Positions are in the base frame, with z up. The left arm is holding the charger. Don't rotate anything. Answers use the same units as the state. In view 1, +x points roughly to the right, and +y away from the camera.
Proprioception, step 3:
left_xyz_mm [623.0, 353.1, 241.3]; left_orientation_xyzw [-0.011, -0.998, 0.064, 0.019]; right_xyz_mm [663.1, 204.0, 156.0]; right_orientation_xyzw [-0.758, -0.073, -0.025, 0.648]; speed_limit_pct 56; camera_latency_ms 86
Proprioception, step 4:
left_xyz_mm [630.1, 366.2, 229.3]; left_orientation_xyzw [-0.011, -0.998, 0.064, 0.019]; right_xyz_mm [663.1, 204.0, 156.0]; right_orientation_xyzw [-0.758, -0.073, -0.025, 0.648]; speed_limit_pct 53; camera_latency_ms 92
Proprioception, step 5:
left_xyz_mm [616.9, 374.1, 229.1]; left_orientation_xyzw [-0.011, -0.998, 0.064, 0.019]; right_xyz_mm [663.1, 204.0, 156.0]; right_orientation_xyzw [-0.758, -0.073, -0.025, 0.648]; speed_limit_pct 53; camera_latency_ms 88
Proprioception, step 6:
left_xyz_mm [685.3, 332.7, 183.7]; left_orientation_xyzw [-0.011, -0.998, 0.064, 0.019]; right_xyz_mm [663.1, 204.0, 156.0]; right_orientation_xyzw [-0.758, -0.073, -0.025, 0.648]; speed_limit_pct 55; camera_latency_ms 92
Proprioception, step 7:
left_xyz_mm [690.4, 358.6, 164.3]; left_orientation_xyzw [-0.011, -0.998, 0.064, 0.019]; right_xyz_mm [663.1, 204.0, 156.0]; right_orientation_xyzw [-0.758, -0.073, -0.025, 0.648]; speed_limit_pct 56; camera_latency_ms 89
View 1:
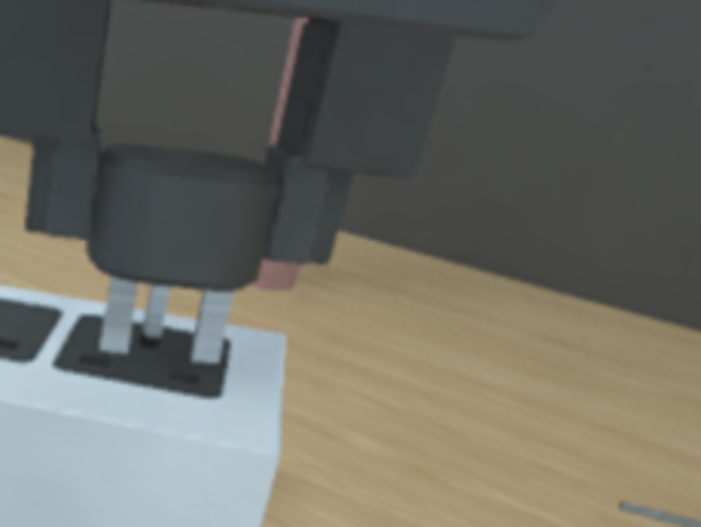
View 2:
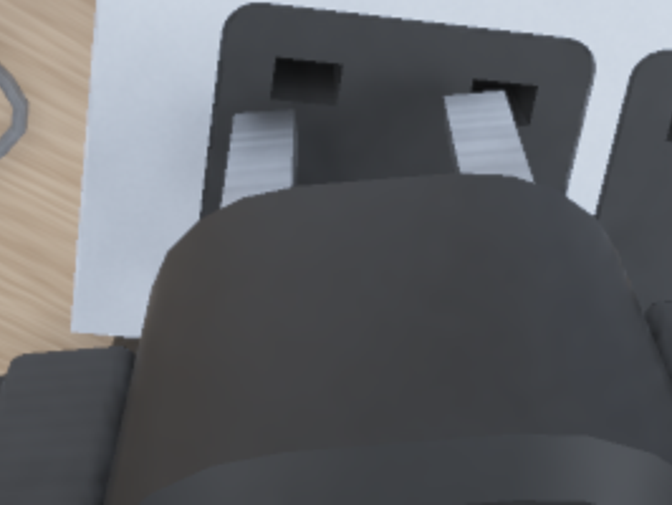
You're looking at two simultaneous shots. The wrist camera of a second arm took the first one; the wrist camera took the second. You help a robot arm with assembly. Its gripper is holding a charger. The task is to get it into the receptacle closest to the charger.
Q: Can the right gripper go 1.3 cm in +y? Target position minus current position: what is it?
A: [0.0, 13.0, 0.0]
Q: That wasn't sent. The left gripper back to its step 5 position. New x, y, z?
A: [616.9, 374.1, 229.1]
